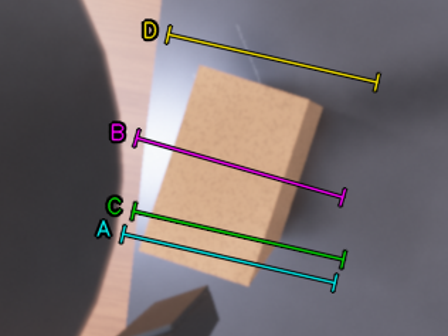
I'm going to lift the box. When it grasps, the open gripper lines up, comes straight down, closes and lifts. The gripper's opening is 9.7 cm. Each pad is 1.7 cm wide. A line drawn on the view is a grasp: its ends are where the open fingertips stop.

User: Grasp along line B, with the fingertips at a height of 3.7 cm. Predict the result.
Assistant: It's held firmly, and lifts cleanly.
